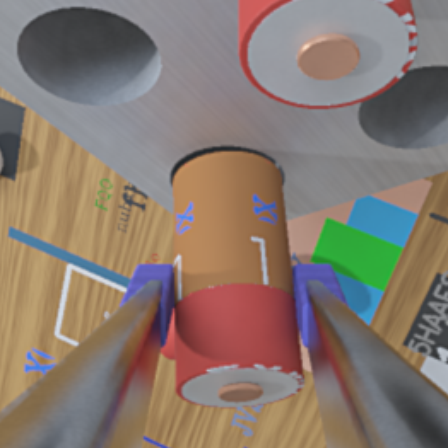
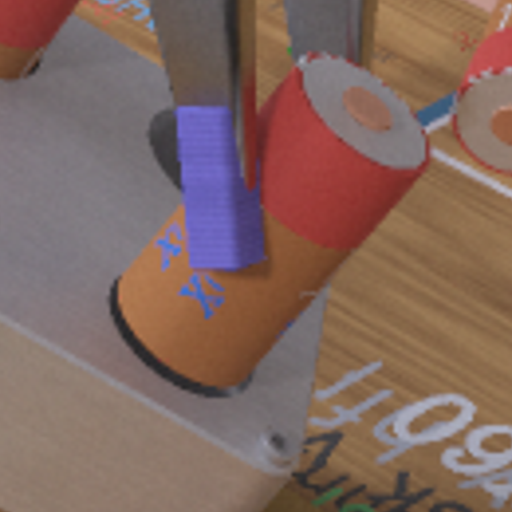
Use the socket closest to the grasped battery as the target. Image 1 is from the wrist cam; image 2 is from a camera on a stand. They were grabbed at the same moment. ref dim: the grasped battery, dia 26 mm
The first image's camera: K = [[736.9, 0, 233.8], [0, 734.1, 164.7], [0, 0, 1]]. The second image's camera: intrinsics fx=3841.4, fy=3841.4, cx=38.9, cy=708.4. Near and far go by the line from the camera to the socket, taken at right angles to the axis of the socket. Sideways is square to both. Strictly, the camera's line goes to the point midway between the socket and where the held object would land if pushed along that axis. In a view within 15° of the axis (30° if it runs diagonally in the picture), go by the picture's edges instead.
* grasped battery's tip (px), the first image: (227, 181)
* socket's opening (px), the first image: (227, 180)
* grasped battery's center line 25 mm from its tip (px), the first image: (233, 276)
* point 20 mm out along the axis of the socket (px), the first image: (226, 253)
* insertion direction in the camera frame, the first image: [0.00, -0.82, 0.58]
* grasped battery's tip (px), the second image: (183, 328)
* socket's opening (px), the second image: (181, 333)
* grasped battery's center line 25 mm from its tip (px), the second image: (271, 222)
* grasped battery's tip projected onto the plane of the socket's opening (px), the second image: (180, 331)
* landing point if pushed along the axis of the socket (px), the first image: (227, 179)
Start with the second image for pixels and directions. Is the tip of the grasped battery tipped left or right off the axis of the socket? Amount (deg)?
1° left
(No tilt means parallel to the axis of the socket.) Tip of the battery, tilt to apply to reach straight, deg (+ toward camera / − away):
-3°
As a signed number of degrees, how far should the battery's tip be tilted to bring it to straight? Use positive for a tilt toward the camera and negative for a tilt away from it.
-3°
